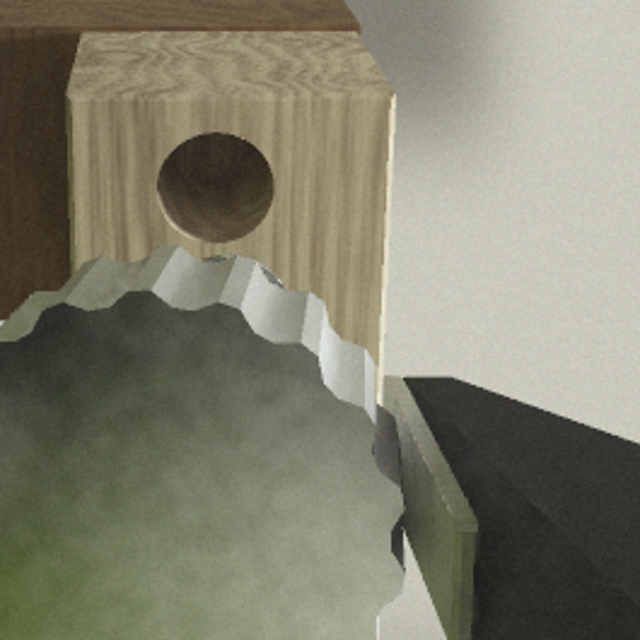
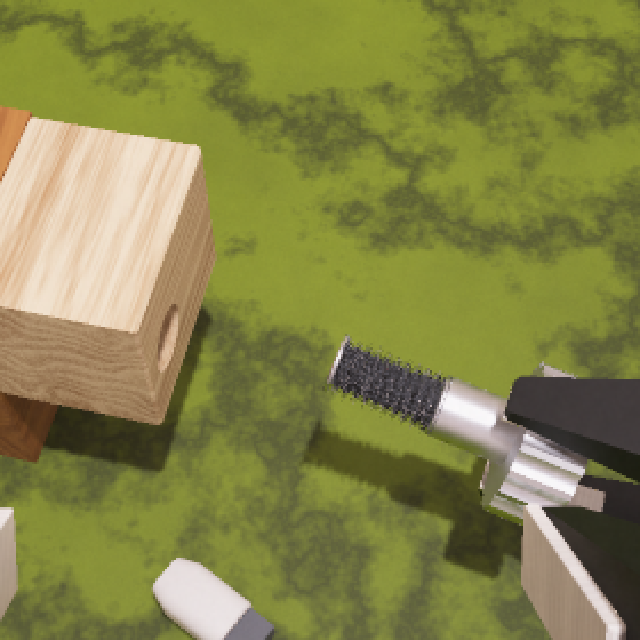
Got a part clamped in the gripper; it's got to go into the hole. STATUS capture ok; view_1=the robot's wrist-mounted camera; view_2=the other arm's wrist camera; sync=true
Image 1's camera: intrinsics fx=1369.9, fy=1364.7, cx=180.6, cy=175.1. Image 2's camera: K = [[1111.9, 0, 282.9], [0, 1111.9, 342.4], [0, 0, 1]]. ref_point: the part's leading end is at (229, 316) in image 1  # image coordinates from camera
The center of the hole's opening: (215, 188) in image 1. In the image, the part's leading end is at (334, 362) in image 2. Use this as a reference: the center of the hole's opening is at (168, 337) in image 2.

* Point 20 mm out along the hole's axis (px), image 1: (221, 235)
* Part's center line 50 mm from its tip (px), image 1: (171, 477)
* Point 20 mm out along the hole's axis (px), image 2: (245, 353)
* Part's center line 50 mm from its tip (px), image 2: (526, 441)
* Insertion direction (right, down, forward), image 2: [-0.97, -0.19, 0.14]
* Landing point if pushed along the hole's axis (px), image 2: (170, 330)
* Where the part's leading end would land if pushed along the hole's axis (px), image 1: (215, 202)

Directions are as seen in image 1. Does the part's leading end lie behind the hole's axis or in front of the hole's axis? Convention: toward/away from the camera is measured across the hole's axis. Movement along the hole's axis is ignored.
Behind

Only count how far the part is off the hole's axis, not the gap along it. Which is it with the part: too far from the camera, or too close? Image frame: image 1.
Too far from the camera, 2 mm.

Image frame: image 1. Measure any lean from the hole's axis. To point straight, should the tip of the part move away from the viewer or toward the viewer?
toward

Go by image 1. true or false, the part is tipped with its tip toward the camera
false

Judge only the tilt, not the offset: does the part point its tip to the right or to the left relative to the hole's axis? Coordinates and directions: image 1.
Right

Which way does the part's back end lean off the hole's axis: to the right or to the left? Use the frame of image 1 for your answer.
Left

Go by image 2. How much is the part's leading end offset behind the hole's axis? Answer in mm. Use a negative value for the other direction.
+1
